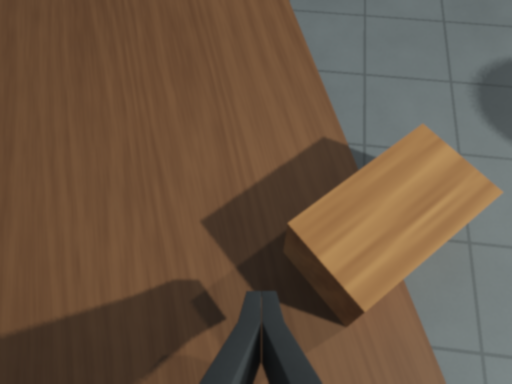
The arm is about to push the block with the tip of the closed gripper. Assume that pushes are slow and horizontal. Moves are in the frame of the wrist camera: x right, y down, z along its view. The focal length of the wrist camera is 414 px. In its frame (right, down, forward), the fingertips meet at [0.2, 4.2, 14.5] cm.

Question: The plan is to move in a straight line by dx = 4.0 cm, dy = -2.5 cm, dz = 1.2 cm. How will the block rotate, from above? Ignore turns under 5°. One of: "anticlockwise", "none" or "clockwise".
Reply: none

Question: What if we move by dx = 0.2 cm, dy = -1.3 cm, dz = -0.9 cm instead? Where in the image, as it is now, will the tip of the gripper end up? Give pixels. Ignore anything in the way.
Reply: [266, 278]

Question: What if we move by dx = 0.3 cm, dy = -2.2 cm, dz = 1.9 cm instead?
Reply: [268, 240]
